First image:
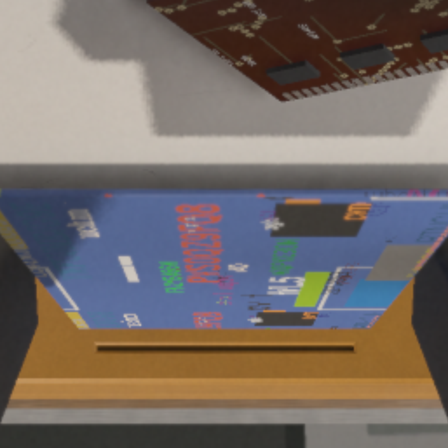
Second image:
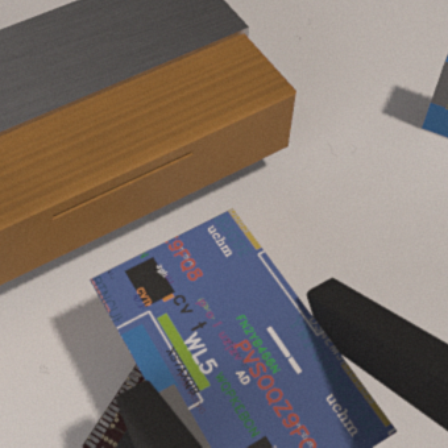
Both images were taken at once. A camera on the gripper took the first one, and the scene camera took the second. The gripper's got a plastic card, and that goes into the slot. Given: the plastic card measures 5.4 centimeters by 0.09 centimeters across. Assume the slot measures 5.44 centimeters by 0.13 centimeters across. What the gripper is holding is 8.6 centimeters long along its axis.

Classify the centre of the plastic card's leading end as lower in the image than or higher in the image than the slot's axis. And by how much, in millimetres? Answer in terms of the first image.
0 mm
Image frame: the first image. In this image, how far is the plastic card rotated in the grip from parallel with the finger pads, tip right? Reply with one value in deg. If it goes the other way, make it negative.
0
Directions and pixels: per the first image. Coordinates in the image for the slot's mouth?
(225, 348)
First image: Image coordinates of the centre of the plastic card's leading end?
(224, 326)
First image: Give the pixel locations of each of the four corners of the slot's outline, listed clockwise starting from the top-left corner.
(101, 345), (348, 345), (348, 351), (101, 351)
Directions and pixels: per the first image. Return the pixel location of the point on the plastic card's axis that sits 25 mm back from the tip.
(224, 301)
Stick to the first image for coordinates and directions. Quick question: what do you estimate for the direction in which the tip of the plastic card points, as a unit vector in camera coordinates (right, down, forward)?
[0.00, 0.35, 0.94]
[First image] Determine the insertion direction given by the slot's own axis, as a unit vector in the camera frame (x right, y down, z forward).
[0.00, 0.35, 0.94]
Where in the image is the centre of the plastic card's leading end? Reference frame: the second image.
(163, 243)
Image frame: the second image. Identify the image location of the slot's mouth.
(124, 184)
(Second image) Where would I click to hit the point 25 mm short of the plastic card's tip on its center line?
(202, 303)
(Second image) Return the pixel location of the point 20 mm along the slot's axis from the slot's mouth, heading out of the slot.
(152, 226)
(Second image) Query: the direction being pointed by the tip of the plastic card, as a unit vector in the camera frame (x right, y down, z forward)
[-0.49, -0.66, 0.57]
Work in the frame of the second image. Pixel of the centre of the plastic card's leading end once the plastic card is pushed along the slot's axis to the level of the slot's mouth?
(125, 184)
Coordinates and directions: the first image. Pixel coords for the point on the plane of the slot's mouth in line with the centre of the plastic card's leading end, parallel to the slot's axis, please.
(224, 347)
